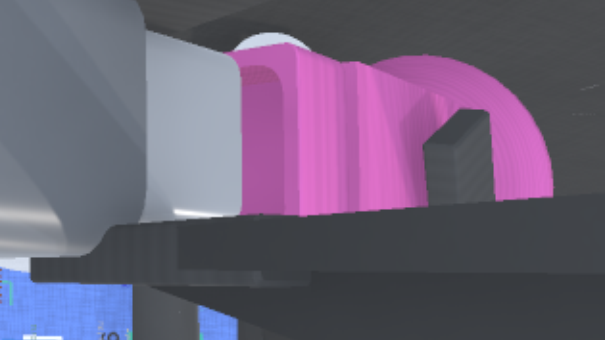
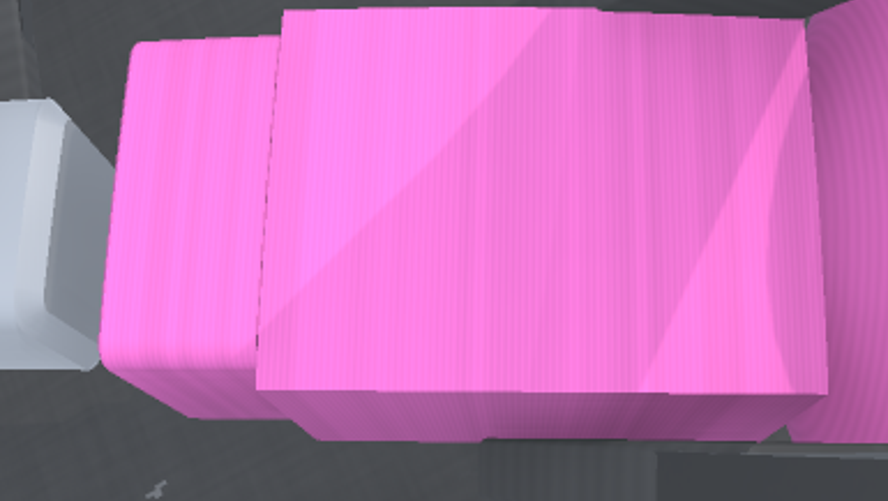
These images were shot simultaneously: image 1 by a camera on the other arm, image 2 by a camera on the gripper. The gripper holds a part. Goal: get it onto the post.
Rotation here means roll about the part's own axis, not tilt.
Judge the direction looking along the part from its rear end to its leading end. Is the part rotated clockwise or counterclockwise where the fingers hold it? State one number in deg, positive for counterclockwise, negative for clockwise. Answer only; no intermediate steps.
-9
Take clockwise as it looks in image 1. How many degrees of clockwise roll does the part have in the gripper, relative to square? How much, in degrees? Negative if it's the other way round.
-9
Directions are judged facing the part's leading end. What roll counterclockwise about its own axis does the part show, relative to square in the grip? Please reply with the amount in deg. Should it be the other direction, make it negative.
9
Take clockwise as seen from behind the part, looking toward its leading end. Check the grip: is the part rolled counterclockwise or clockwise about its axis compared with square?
Clockwise
